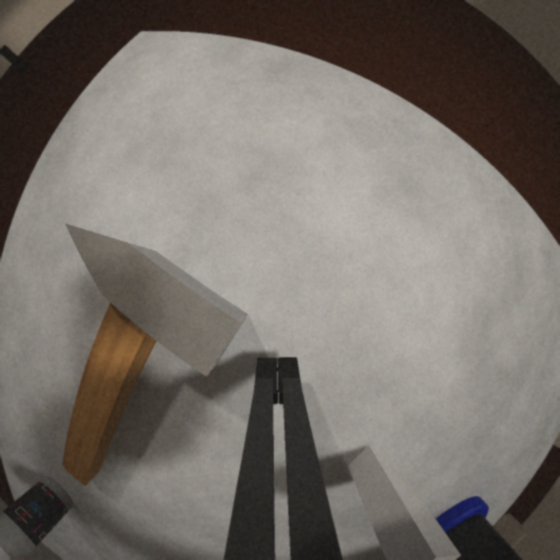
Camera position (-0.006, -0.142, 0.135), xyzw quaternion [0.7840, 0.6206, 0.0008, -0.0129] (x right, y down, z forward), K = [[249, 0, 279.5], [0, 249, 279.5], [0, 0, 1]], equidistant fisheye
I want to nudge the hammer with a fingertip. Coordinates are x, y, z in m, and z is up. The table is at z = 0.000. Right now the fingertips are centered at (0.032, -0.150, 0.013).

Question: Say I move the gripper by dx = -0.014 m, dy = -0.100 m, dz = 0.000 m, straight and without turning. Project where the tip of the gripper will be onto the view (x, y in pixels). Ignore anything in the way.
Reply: (110, 365)

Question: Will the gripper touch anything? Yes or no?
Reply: Yes
